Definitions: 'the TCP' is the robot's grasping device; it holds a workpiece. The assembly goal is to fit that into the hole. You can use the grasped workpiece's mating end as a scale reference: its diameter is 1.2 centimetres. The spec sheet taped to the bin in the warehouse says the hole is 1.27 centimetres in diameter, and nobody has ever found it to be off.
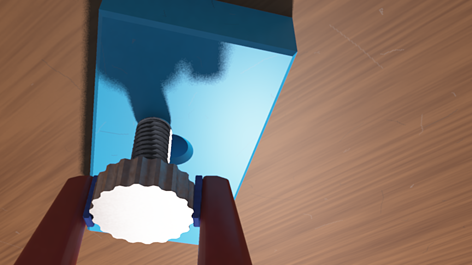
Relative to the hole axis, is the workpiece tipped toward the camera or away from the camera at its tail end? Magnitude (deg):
0°
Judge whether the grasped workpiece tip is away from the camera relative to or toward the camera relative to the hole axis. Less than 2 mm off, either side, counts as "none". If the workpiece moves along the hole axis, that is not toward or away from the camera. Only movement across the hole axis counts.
Toward
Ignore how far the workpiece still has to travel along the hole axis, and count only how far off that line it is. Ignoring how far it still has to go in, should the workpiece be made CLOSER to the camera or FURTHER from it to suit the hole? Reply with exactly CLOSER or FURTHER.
FURTHER
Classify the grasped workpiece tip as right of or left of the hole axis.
Left
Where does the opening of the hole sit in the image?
(169, 150)
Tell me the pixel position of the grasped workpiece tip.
(154, 128)
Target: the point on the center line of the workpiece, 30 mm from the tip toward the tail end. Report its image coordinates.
(144, 202)
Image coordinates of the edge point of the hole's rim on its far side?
(167, 161)
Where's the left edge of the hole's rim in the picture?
(151, 147)
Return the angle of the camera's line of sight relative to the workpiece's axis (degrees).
46°
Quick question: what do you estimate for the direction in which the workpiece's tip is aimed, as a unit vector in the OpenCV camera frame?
[-0.02, -0.71, 0.70]
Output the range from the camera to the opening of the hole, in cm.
16.9 cm
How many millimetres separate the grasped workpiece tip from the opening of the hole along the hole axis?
2.0 mm
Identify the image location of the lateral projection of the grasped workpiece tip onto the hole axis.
(169, 154)
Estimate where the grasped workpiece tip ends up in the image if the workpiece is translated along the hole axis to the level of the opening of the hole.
(155, 124)
